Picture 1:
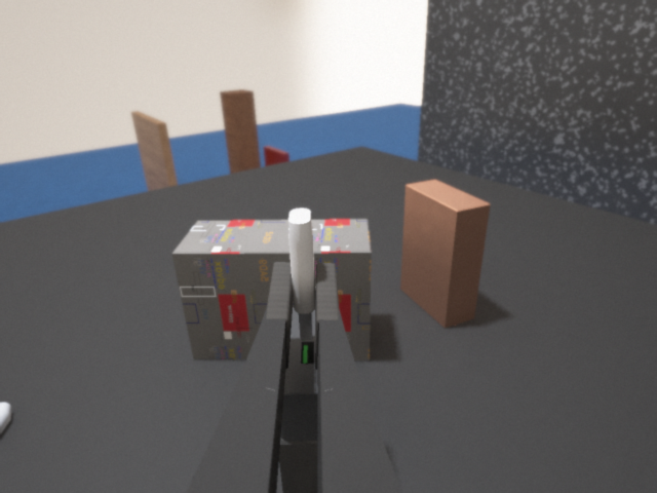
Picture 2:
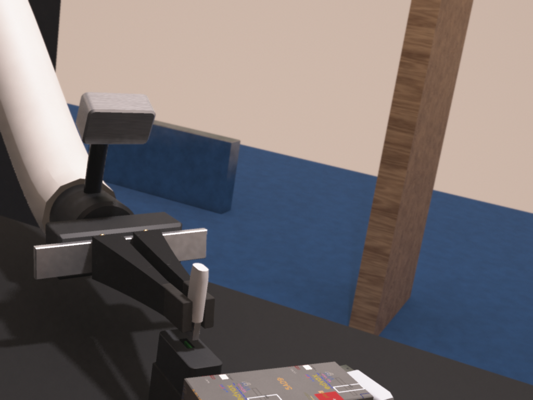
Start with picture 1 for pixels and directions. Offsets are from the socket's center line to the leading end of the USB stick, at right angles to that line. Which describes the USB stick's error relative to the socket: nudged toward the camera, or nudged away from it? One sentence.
It's nudged away from the camera.
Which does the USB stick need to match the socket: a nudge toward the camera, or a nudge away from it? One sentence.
It needs a nudge toward the camera.
